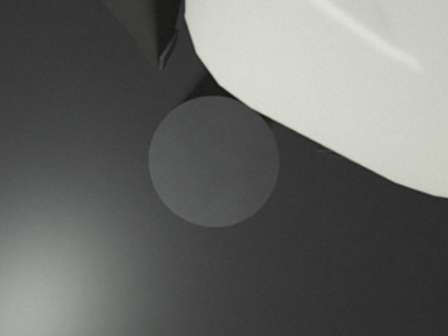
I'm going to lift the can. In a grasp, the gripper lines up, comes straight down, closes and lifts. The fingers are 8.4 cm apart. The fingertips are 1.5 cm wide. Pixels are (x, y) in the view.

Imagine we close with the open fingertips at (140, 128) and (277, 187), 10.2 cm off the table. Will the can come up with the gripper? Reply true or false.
true
